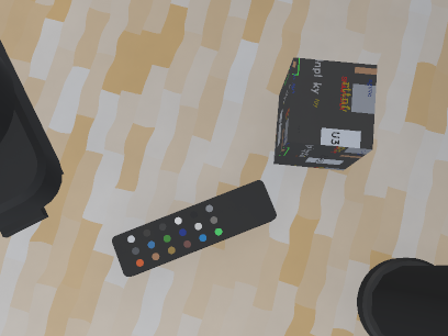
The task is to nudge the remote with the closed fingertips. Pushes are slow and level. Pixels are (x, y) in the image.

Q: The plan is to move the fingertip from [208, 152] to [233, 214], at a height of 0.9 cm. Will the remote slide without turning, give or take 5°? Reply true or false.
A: false

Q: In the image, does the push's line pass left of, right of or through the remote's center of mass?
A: Right of it

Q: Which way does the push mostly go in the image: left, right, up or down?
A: down
